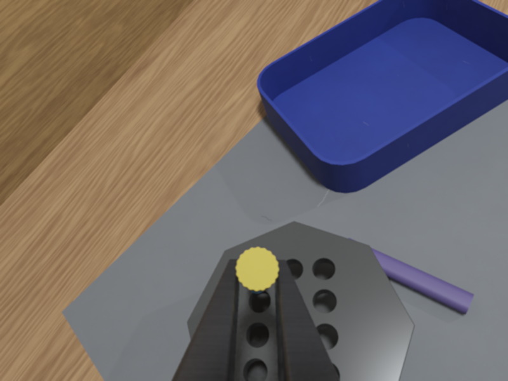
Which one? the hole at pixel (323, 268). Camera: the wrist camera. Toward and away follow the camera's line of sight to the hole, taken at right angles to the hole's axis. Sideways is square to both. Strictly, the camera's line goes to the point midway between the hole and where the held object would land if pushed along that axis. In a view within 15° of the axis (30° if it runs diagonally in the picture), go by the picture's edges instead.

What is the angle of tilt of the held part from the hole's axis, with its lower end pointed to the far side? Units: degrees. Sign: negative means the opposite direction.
20
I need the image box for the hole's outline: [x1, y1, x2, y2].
[312, 257, 335, 280]
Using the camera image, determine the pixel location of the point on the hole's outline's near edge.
(329, 278)
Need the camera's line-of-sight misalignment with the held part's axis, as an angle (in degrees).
3
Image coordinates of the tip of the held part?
(257, 282)
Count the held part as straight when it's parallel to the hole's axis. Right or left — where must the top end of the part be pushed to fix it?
It must be pushed to the left.
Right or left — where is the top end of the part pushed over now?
It is pushed over to the right.
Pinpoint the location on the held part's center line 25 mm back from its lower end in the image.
(257, 279)
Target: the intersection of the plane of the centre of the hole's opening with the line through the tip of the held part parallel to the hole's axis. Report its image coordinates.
(264, 292)
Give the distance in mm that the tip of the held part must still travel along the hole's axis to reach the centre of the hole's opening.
16.0 mm
